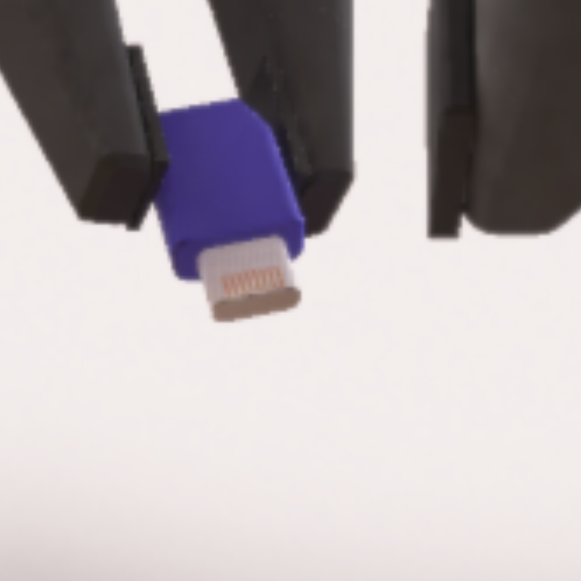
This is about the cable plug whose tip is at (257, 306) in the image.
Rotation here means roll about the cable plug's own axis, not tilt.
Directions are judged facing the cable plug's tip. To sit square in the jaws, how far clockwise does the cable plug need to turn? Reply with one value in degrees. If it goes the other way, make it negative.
19
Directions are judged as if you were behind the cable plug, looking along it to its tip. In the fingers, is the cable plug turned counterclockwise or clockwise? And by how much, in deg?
19 deg clockwise
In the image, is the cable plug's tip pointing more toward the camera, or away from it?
Toward
